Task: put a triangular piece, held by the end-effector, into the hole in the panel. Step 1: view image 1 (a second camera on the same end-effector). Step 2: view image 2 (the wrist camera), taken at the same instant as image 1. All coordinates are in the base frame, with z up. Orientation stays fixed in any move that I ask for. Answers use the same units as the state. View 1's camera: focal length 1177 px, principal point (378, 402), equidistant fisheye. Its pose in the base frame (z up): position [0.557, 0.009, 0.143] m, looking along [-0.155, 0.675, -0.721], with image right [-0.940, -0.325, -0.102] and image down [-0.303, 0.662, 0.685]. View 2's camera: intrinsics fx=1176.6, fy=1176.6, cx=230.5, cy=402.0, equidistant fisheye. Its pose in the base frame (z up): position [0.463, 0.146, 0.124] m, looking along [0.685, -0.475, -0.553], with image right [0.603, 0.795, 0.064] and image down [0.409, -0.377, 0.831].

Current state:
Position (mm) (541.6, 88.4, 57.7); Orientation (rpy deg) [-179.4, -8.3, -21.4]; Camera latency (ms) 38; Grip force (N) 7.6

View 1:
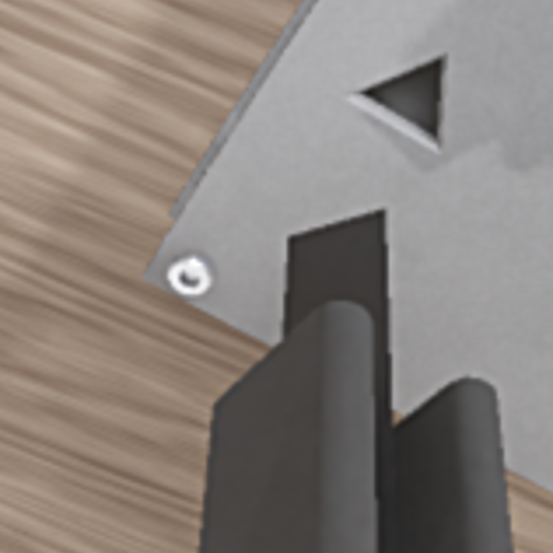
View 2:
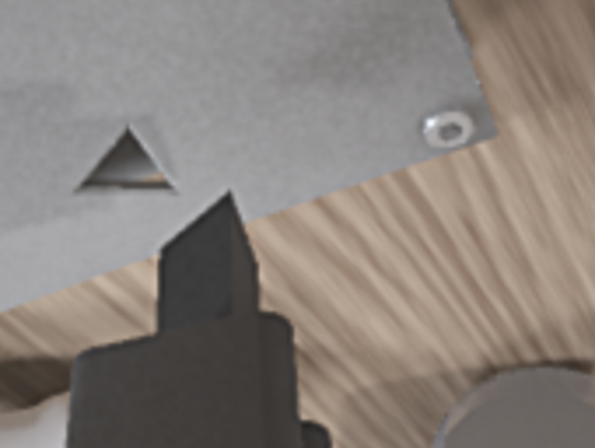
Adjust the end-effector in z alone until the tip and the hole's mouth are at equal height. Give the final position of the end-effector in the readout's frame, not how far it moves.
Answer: (541.6, 88.4, 41.8)
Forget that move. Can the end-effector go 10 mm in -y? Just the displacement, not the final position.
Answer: (0.0, -10.0, 0.0)
